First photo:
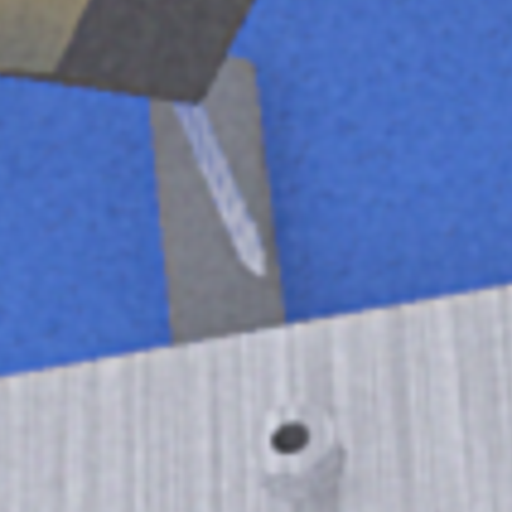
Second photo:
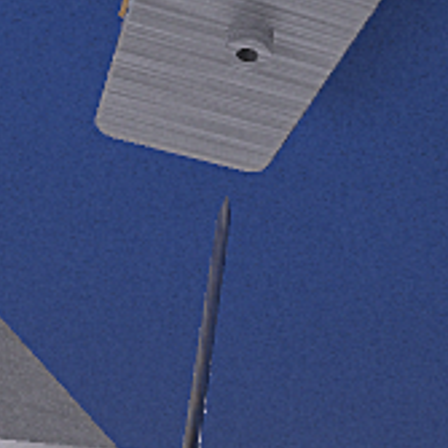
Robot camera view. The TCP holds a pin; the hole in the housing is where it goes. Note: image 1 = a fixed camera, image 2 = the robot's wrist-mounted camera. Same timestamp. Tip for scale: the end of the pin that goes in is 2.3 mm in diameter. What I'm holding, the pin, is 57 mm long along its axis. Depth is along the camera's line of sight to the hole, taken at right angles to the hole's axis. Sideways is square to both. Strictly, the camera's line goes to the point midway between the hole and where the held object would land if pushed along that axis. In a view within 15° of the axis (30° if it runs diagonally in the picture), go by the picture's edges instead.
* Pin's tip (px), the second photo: x=227, y=196
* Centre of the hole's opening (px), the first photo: x=290, y=438
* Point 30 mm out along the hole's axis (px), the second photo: x=227, y=198
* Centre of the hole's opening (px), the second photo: x=247, y=55
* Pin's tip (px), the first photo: x=261, y=274
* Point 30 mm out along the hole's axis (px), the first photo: x=217, y=274
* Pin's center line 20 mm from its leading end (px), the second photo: x=210, y=314
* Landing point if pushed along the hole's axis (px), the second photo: x=245, y=67
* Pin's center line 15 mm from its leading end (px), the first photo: x=222, y=185
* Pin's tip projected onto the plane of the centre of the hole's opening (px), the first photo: x=325, y=425
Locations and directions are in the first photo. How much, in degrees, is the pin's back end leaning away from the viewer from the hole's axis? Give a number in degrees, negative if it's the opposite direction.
0
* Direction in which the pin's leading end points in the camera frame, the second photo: [0.10, -0.75, 0.65]
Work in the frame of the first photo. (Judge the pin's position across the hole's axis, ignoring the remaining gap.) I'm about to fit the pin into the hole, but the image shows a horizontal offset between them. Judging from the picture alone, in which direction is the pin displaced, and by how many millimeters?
Right, 3.8 mm.
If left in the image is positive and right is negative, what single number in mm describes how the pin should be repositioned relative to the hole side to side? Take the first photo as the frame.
+3.8 mm
